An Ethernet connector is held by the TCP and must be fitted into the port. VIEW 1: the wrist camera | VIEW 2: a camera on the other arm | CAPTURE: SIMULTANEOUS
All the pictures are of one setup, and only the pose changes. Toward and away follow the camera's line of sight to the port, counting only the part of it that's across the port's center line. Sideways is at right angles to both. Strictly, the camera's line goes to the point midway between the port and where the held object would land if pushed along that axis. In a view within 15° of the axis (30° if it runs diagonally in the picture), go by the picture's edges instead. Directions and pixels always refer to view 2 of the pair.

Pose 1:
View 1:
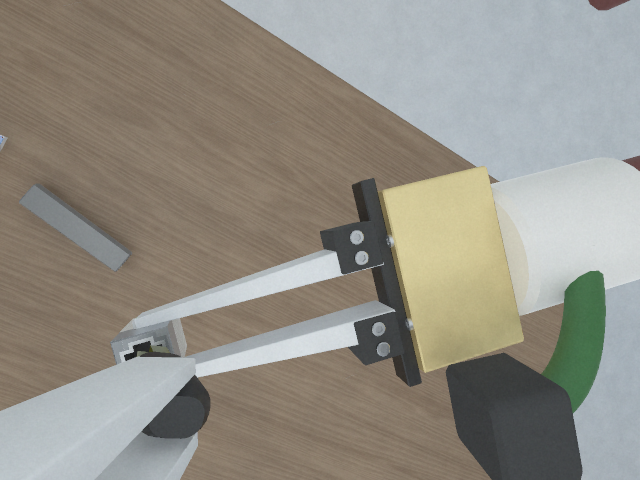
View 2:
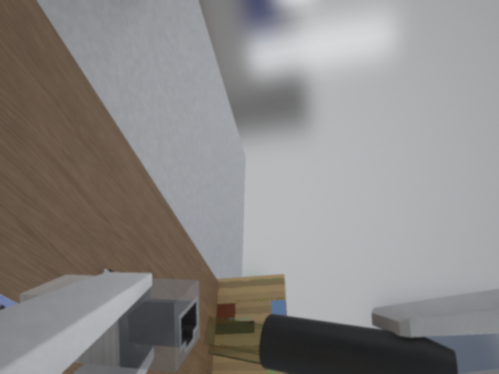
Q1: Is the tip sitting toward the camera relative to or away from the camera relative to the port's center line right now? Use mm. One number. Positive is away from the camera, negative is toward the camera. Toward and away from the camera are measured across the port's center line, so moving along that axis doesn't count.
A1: -3.5

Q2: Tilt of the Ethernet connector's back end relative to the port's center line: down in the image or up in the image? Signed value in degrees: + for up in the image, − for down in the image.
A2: -5

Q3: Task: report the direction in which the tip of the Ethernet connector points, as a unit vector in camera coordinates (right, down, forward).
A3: [-0.93, 0.00, 0.37]

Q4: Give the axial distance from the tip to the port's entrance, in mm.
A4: 8.7 mm

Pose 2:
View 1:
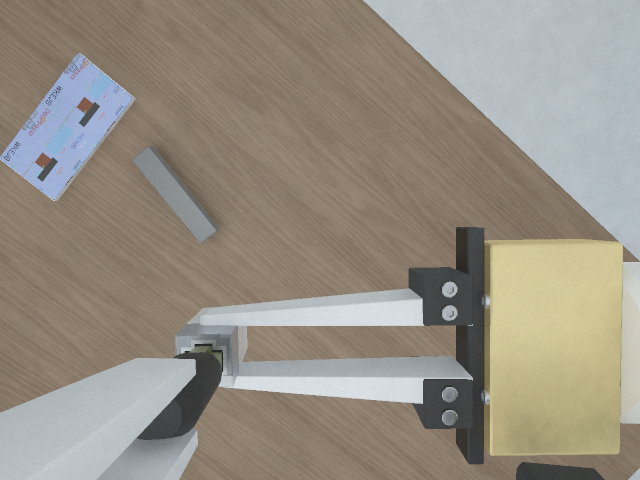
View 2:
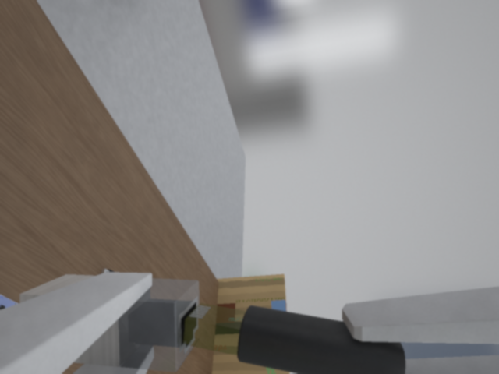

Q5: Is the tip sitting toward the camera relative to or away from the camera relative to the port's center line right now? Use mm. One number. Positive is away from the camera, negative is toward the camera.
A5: -0.2

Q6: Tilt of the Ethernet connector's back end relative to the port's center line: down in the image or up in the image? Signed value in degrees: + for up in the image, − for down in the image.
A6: -6

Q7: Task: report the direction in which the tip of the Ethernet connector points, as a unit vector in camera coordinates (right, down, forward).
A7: [-0.98, -0.11, 0.19]

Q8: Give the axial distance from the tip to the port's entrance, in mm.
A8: 0.8 mm

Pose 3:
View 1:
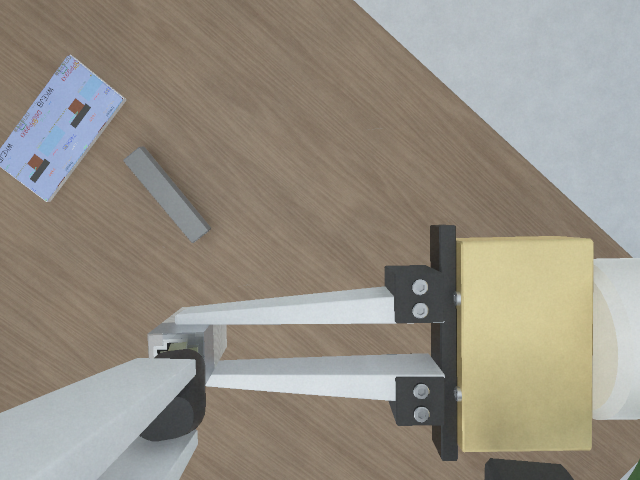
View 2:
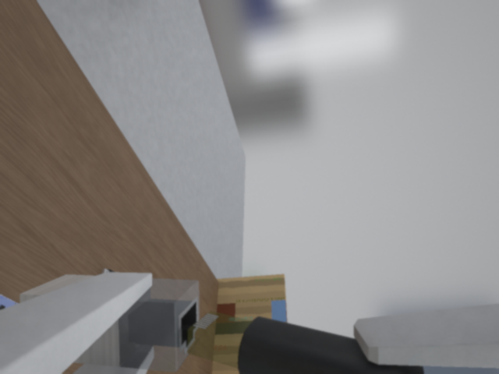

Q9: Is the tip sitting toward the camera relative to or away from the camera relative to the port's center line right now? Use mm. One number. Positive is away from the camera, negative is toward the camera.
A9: -1.4

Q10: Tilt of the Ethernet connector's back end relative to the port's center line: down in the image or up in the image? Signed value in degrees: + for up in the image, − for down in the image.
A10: -9

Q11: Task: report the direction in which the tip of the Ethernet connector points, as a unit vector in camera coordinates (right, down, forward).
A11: [-0.93, -0.08, 0.37]

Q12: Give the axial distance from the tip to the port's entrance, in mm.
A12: 3.4 mm

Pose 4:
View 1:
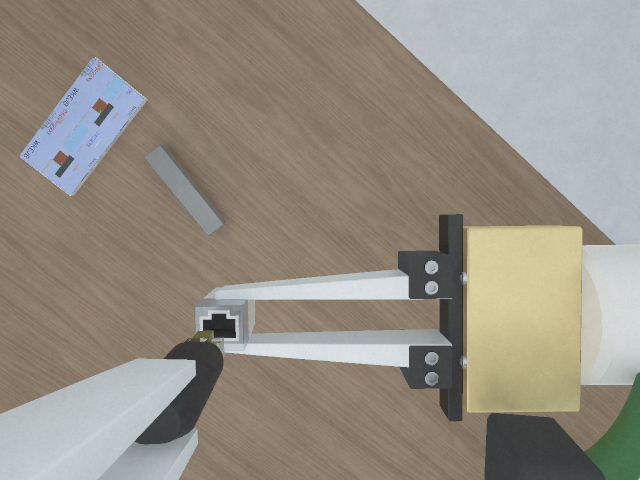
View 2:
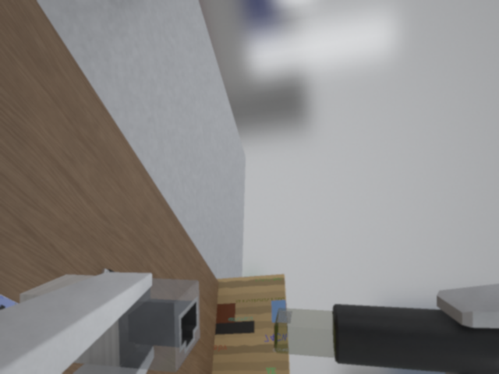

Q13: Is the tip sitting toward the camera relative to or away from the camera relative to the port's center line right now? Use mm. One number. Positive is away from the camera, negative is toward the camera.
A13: 0.0

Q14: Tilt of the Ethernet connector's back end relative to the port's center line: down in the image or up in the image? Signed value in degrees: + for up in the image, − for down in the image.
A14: 0

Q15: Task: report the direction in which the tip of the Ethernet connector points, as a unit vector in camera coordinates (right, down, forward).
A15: [-0.98, 0.01, 0.18]

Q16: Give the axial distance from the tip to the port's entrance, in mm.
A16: 24.5 mm

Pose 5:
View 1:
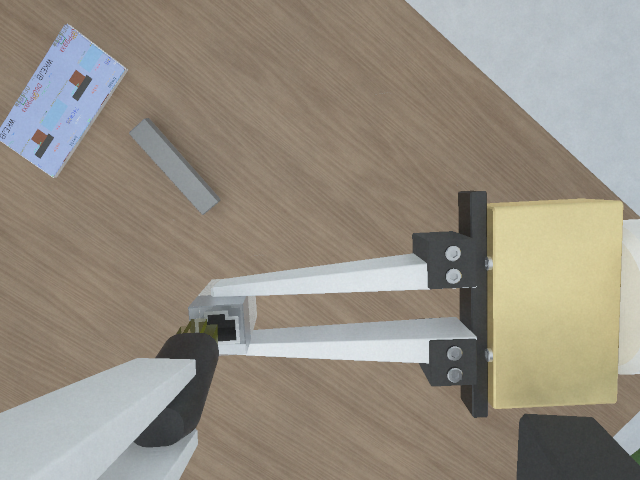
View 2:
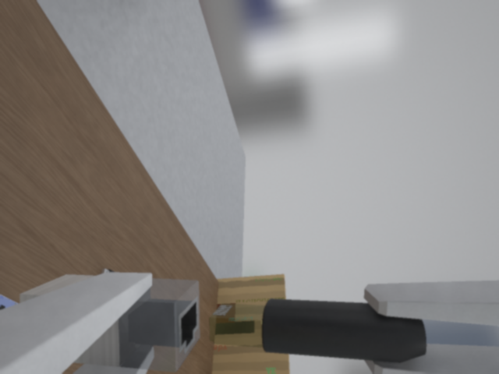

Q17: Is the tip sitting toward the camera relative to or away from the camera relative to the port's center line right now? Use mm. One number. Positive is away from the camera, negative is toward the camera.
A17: 4.7

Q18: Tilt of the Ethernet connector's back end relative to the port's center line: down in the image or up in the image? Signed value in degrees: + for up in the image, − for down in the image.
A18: 0

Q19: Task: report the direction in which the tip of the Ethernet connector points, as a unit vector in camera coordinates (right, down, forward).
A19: [-0.98, 0.03, 0.22]

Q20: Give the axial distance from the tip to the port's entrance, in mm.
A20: 6.3 mm
